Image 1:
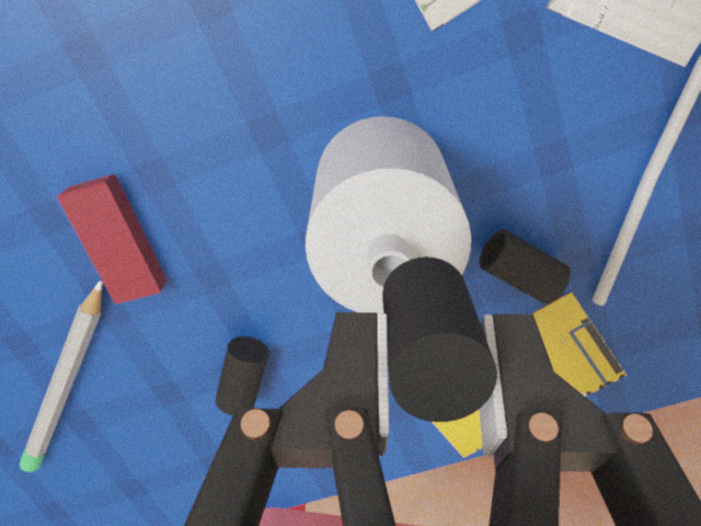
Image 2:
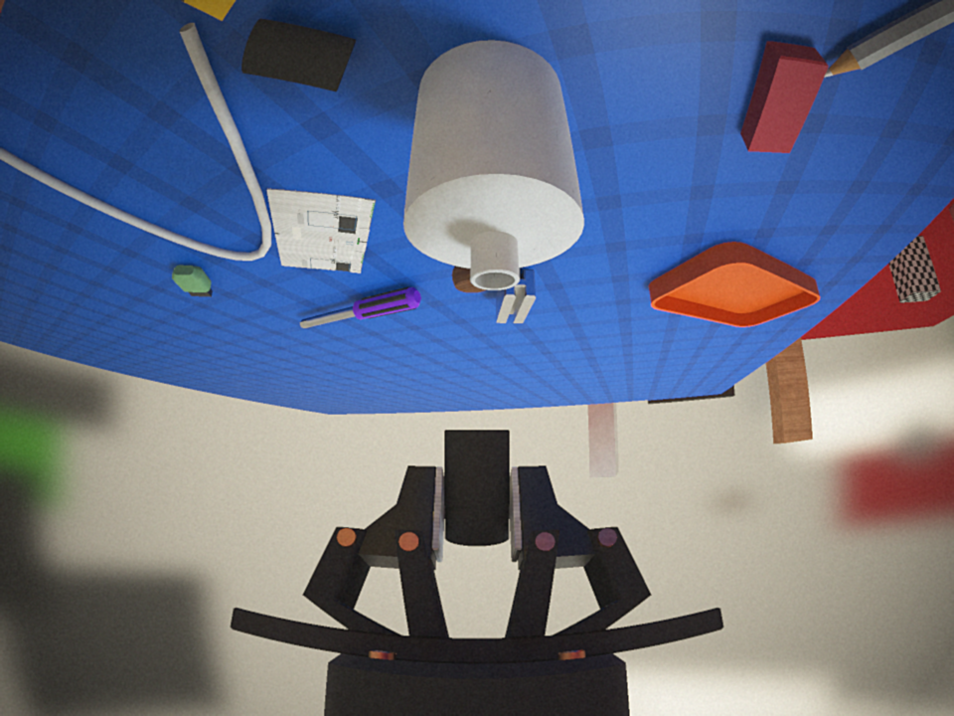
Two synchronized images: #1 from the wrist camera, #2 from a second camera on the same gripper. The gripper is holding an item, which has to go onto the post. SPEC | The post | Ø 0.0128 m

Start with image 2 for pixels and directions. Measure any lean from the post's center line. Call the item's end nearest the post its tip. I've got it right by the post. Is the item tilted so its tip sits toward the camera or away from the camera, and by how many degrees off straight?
Tip toward the camera, 3°
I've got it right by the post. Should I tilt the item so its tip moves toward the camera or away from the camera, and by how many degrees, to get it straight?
Tip away from the camera, 3°
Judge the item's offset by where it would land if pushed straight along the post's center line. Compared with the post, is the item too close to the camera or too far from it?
Too far
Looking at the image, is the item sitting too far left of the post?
Yes
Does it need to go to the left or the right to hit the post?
right
